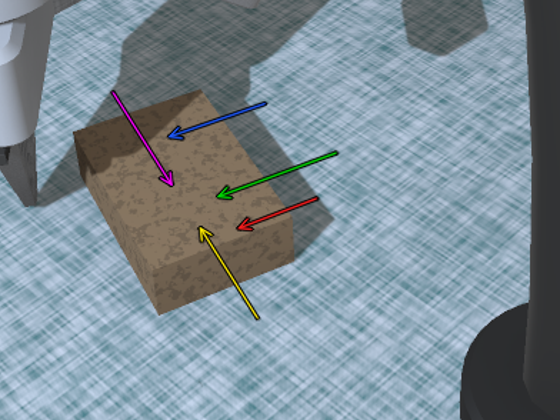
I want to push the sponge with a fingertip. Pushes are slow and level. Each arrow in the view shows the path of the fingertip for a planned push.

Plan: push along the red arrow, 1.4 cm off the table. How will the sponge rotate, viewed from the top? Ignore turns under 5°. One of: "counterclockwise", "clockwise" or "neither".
clockwise
